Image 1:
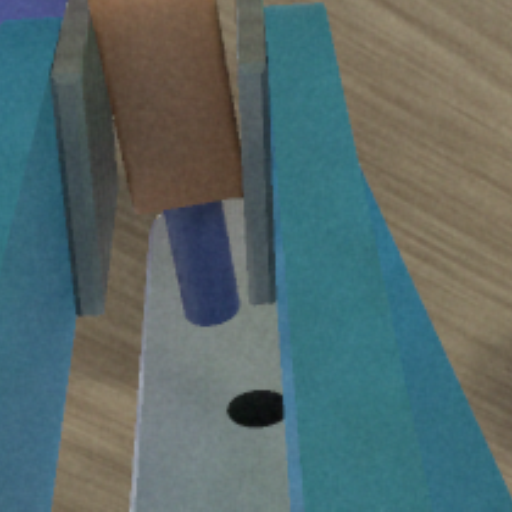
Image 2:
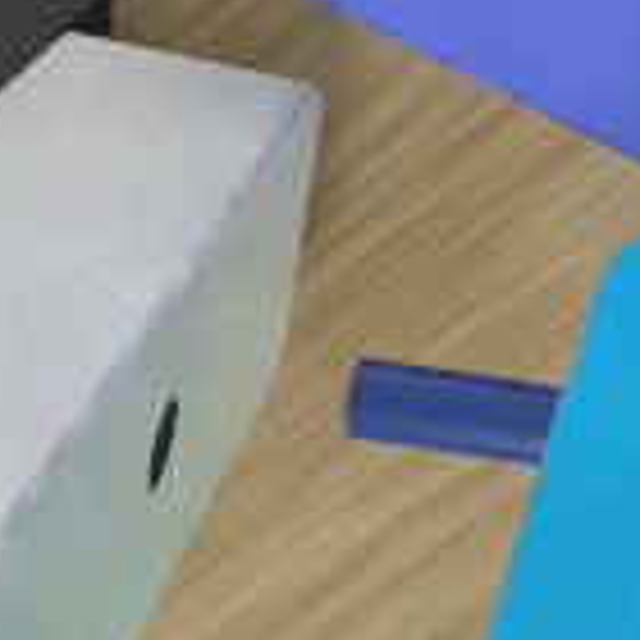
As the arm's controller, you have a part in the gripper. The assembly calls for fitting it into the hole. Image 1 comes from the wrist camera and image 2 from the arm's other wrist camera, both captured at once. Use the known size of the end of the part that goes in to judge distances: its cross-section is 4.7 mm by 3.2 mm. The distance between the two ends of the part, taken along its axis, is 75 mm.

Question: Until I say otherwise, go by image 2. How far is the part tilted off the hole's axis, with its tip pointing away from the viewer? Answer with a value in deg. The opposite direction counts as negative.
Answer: 6
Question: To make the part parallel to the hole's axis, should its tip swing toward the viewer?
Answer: yes
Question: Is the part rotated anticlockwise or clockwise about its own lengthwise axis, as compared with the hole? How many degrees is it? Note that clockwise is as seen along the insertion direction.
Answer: 3 degrees anticlockwise
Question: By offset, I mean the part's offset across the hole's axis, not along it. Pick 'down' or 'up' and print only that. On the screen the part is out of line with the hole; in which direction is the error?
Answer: up
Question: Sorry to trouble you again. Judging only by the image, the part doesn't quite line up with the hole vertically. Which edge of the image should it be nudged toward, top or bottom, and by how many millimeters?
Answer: Bottom, 4.1 mm
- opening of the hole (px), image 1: (258, 408)
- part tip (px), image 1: (212, 310)
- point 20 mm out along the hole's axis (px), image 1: (250, 216)
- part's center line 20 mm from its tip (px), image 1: (177, 123)
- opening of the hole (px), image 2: (163, 443)
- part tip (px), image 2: (354, 396)
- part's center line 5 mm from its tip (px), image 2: (448, 411)
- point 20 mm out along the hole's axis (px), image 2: (545, 512)
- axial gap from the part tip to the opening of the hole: 0.0088 m
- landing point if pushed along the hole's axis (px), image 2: (185, 365)
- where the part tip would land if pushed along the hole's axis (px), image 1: (217, 391)
